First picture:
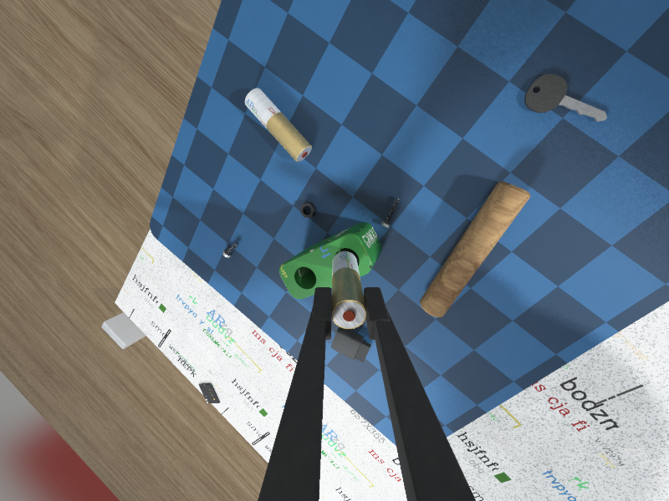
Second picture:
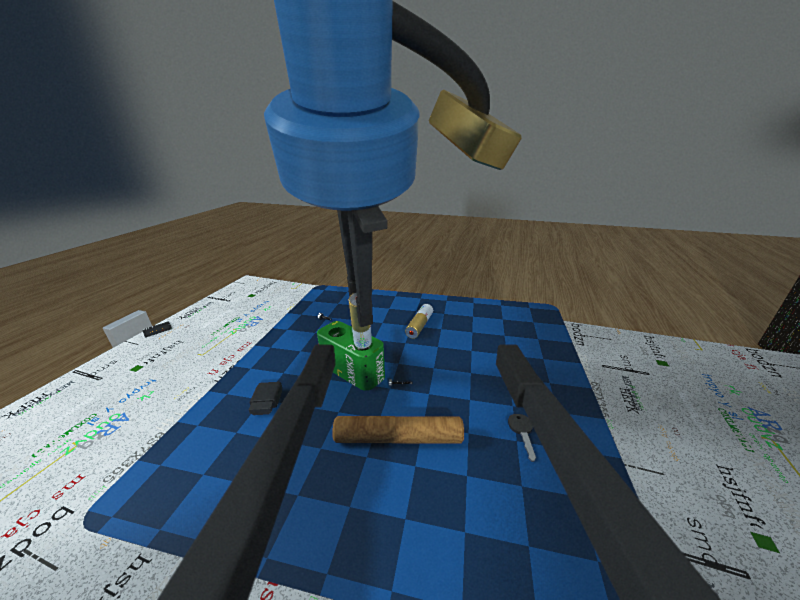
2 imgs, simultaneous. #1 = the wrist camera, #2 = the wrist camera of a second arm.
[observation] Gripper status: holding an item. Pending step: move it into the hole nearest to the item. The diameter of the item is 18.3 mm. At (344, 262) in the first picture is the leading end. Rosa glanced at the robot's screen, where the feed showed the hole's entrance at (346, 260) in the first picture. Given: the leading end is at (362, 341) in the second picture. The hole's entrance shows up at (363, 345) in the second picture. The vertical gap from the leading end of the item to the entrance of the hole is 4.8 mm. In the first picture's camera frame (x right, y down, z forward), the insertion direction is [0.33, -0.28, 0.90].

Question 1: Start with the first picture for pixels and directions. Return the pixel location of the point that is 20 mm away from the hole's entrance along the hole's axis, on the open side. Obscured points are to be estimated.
(338, 269)

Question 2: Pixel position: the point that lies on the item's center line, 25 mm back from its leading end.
(346, 278)

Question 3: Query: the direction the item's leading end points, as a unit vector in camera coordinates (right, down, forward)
[0.00, -0.38, 0.93]

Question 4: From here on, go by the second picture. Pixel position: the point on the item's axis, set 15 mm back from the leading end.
(362, 332)

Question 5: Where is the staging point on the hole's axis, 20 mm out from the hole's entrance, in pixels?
(361, 328)

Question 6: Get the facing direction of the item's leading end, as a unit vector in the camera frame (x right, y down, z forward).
[-0.03, 0.67, 0.74]

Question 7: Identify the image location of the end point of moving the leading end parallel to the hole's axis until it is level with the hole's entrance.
(363, 345)

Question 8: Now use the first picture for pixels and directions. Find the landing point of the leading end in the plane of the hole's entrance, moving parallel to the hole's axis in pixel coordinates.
(346, 260)

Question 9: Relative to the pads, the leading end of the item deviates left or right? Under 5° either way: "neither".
neither

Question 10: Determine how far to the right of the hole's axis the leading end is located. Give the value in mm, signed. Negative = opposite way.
0.0

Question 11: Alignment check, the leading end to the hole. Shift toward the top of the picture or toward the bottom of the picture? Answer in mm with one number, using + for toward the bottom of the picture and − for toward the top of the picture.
0.0

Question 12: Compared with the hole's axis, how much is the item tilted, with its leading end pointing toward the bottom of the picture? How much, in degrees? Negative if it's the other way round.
-5

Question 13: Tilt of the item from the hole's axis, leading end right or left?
left
